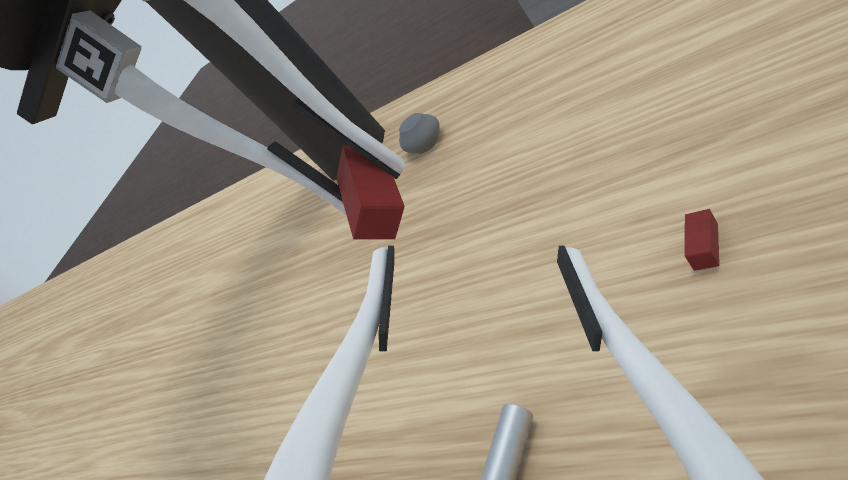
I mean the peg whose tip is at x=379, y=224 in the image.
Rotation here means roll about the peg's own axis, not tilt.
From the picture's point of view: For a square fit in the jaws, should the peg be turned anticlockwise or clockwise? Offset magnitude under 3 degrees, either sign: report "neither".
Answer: Clockwise
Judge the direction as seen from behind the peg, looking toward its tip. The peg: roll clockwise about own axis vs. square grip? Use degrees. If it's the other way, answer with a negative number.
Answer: 19
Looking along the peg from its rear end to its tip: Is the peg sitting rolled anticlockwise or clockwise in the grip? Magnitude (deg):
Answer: 19 degrees clockwise
